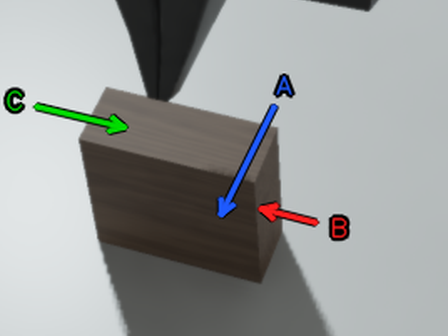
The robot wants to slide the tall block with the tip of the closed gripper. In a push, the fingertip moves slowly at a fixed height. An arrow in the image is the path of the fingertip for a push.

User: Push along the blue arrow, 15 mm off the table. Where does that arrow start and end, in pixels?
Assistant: From (274, 106) to (221, 214)

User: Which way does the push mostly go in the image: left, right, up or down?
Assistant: down

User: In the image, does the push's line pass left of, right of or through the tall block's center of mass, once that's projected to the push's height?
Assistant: Right of it

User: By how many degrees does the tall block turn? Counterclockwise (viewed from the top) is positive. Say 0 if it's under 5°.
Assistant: -20
